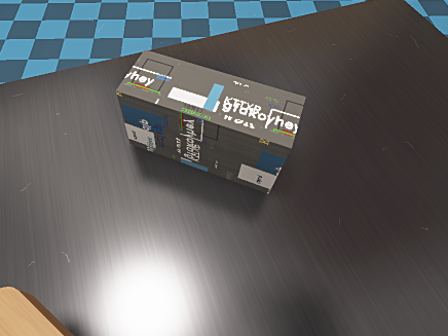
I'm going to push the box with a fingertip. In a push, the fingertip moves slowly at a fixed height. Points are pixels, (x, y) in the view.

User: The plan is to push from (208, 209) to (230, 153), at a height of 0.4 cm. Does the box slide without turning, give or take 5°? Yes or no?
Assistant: No
